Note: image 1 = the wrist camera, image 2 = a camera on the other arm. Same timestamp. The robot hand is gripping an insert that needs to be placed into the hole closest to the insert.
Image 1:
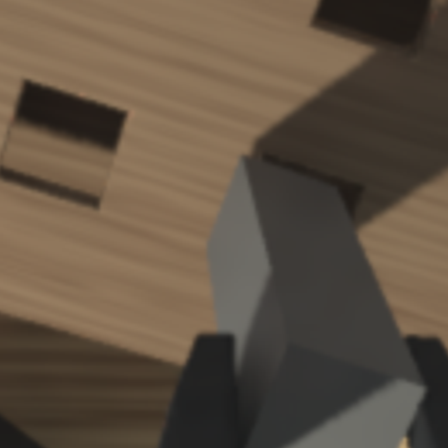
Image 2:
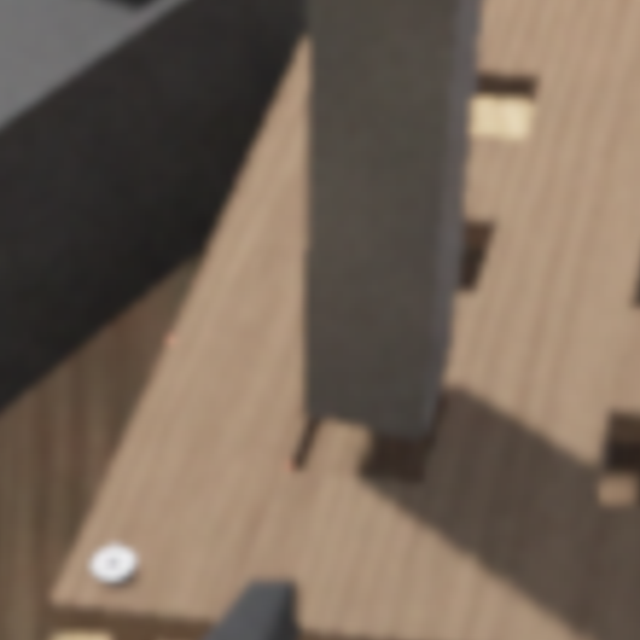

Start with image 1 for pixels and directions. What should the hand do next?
Swing the insert's rear end 3° to the left and 6° further from the camera, pivoting on its tip. Shift the insert 3 mm to the right and 2 mm further from the camera. Then push it straight in.

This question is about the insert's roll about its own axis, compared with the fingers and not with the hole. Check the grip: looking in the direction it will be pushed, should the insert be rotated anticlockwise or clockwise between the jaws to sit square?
It should be rotated anticlockwise between the jaws.

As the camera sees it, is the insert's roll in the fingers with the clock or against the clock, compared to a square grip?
with the clock

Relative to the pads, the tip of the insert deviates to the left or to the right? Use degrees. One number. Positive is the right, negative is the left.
-3

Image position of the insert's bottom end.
(270, 216)

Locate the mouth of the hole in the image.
(295, 218)

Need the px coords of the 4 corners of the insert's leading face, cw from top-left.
(241, 153), (336, 187), (299, 278), (205, 246)

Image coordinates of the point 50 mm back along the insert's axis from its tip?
(306, 343)

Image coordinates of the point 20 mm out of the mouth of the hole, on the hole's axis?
(302, 278)

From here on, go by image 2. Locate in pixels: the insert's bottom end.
(377, 388)

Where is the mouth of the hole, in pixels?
(369, 430)

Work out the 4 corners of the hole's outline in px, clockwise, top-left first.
(321, 382), (446, 394), (420, 481), (290, 468)

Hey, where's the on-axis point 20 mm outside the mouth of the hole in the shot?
(354, 286)

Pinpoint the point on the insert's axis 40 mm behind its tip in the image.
(394, 80)

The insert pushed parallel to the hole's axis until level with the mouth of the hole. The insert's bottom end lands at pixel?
(379, 408)

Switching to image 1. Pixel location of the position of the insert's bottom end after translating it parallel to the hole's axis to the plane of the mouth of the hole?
(270, 208)

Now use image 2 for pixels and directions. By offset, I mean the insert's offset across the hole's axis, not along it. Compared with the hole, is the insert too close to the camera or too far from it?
Too far

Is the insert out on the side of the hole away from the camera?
Yes
